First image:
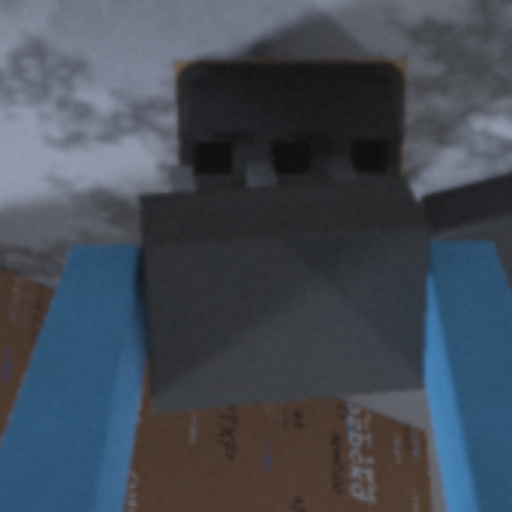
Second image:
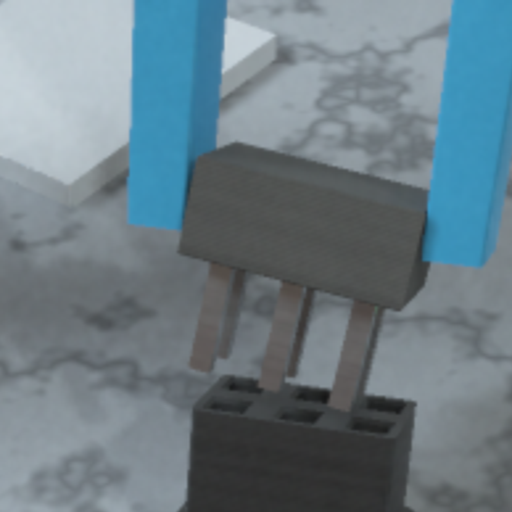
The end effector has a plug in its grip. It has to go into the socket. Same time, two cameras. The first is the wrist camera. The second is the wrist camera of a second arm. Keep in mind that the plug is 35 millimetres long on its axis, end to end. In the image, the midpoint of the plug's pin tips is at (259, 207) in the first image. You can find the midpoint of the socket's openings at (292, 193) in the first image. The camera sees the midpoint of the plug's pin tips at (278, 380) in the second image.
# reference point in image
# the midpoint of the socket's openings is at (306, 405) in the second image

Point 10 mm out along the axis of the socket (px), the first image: (292, 226)
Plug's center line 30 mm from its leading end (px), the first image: (285, 304)
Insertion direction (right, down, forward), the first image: [-0.02, -0.44, 0.90]
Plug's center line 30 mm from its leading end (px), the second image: (319, 202)
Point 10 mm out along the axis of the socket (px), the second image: (311, 347)
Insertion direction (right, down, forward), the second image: [-0.06, 0.91, 0.41]
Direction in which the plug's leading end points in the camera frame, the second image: [-0.20, 0.91, 0.37]
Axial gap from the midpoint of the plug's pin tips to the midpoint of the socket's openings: 4 mm
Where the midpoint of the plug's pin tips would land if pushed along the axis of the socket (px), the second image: (276, 401)
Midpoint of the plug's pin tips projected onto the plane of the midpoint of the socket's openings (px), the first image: (259, 195)
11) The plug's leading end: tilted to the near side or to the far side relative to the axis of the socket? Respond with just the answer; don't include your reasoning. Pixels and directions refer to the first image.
Far side
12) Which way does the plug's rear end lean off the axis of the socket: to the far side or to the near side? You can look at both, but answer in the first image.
Near side
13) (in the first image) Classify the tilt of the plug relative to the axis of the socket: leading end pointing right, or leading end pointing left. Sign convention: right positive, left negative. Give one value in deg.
-7
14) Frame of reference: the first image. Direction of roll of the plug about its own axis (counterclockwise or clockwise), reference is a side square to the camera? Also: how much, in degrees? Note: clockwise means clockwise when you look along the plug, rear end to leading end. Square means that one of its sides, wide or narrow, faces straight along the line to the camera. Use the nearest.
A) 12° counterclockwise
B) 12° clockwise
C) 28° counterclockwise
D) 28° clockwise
B
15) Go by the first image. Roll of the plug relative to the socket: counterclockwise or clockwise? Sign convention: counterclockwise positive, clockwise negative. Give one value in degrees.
0
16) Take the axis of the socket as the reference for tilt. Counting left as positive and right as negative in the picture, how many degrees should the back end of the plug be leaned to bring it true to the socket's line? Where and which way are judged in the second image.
8°
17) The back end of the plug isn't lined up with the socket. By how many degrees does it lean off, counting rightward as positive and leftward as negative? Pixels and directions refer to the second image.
+8°
